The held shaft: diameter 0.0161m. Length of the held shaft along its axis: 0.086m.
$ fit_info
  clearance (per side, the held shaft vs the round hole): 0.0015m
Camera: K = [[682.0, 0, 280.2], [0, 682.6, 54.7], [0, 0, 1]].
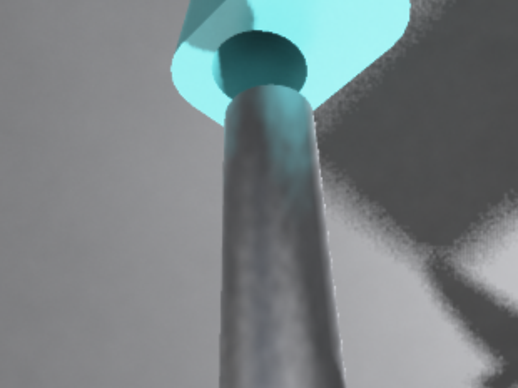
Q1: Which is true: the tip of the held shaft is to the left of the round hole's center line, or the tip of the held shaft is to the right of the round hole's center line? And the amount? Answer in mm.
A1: 2.5 mm right
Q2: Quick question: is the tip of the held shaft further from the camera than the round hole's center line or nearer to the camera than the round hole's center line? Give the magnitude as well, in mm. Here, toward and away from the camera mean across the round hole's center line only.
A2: 0.4 mm nearer
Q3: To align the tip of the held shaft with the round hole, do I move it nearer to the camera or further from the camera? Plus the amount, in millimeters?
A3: 0.4 mm further
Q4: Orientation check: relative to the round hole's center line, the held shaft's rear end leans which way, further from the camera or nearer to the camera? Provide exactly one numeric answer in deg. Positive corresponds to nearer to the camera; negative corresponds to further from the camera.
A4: -4
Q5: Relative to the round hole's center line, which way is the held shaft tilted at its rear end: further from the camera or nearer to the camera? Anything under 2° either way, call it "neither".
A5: Further
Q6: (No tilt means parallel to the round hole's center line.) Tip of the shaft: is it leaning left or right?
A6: Left.
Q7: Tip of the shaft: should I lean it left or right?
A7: Right.
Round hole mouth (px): [259, 70]
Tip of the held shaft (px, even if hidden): [268, 112]
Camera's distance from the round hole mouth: 13.5 cm
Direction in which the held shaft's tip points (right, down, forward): [-0.05, -0.64, 0.77]
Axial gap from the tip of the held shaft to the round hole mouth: 13.0 mm
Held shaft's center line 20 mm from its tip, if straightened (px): [262, 194]
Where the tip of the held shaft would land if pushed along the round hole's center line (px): [272, 70]
